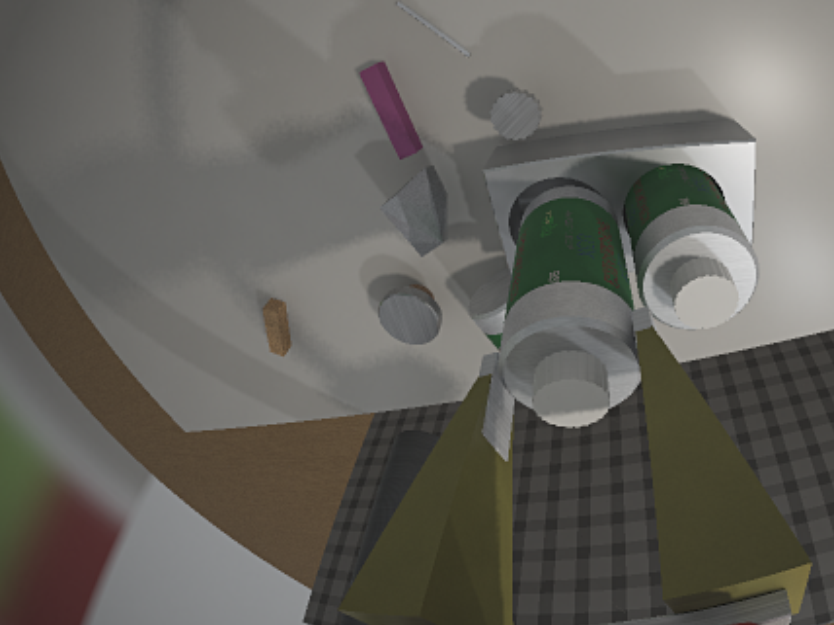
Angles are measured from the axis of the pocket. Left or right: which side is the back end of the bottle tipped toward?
Right

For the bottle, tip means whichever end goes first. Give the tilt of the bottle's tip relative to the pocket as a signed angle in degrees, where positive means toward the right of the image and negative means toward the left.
-3°

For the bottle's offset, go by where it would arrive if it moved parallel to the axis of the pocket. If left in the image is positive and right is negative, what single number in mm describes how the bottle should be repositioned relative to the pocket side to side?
+4.6 mm
